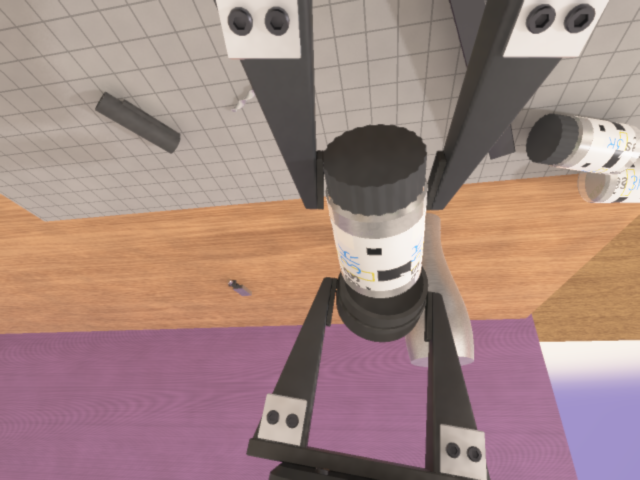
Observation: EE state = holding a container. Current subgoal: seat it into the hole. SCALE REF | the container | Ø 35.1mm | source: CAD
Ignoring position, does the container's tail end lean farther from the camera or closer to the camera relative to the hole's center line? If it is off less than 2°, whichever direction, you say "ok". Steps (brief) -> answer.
If it were straight, the container would be seen about 33° from end-on
It's seen about 36° from end-on
Its tail end leans 36 - 33 = 3° farther from the camera, so its leading end points closer to the camera
Answer: farther

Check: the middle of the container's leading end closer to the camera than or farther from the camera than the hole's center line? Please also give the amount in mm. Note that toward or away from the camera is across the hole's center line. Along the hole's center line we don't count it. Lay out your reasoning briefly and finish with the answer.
Leading end at (380, 266), hole at (383, 278)
Gap along the axis ≈ 12.1 mm
Pushed straight in, it lands at (377, 280)
Its miss has a component of 2.9 px closer to the camera
Scale that way ≈ 1.8 px/mm
Offset = 2.9 / 1.8 = 1.6 mm
Answer: closer, 1.6 mm

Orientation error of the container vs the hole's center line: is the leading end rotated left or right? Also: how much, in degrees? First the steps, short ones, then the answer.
Leading end at (380, 266)
50 mm back along its center line: (374, 180)
If it were straight, that would be at (398, 186)
The difference has a component of 24.5 px left
At about 2.98 px/mm, that's 24.5 / 2.98 = 8.2 mm
Its tail end leans asin(8.2 / 50) = 9° that way, so its leading end points right
Answer: right, 9°

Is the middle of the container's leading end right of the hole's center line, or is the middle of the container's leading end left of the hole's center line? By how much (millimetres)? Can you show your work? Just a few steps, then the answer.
Leading end at (380, 266), hole at (383, 278)
Gap along the axis ≈ 12.1 mm
Pushed straight in, it lands at (377, 280)
Its miss has a component of 5.9 px left
Scale that way ≈ 2.14 px/mm
Offset = 5.9 / 2.14 = 2.8 mm
Answer: left, 2.8 mm

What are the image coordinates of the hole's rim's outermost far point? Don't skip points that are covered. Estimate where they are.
(390, 248)

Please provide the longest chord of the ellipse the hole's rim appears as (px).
80 px

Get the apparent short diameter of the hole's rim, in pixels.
67 px

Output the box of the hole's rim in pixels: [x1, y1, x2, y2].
[344, 247, 423, 314]
